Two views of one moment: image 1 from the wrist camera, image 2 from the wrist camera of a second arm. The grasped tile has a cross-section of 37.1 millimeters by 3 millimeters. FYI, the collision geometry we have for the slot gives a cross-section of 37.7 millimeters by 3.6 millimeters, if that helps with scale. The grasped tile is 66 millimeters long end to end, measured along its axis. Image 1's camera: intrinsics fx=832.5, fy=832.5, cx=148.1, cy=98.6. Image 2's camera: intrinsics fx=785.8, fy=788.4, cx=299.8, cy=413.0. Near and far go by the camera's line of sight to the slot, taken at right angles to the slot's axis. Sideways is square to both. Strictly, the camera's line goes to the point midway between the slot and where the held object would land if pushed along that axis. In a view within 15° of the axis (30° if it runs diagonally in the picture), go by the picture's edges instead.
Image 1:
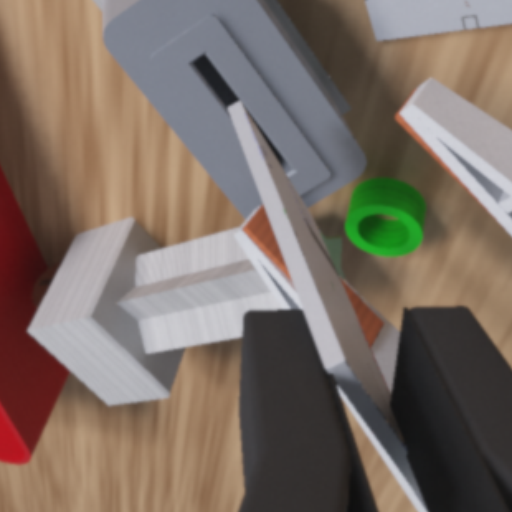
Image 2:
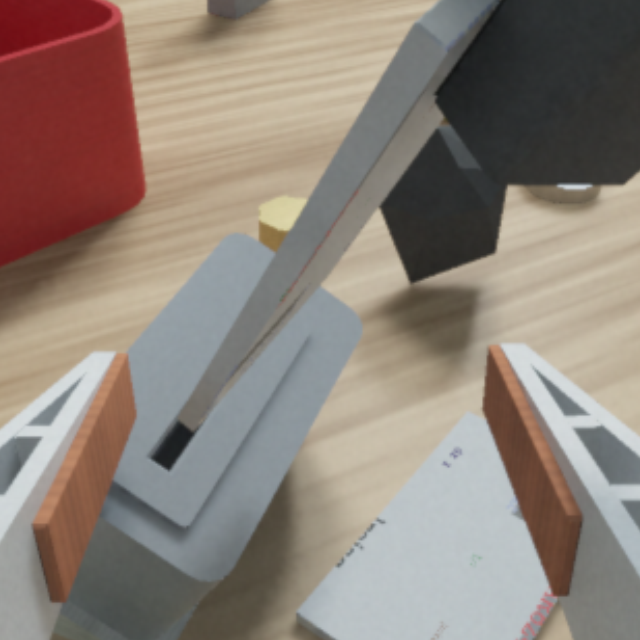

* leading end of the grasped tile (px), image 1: (271, 164)
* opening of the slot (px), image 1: (244, 119)
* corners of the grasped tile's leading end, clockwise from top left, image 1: (227, 107), (240, 100), (312, 215), (300, 221)
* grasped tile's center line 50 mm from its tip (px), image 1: (348, 348)
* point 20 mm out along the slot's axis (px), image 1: (259, 162)
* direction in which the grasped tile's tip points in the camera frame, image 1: [-0.12, -0.53, 0.84]
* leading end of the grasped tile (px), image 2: (258, 341)
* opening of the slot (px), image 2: (216, 385)
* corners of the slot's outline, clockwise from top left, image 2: (254, 314), (270, 325), (170, 470), (151, 457)
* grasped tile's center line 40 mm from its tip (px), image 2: (381, 160)
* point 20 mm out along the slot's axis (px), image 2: (264, 315)
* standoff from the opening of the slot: 18.0 mm
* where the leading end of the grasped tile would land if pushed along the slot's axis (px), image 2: (215, 402)
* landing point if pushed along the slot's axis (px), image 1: (257, 125)
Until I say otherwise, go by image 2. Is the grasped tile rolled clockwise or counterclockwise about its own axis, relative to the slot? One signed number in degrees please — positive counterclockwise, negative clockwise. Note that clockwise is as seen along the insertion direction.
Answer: -5
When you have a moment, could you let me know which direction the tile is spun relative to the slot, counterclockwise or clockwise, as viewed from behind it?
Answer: Clockwise
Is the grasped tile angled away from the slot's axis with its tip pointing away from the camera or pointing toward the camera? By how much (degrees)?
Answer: away, 8°
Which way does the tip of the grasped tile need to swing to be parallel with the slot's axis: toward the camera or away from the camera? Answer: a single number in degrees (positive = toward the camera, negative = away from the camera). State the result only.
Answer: +8
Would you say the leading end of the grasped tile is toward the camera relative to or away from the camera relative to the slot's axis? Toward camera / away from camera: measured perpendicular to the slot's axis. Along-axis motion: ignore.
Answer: toward
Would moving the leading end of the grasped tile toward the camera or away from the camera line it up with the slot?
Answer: away
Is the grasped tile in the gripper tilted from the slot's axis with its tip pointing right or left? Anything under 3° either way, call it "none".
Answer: none
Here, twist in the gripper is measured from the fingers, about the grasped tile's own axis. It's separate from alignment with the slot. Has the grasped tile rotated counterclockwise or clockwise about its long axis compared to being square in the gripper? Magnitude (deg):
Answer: counterclockwise, 30°
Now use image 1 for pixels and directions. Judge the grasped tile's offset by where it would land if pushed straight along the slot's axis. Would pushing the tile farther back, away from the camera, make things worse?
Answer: Yes
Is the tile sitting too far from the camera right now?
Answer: Yes
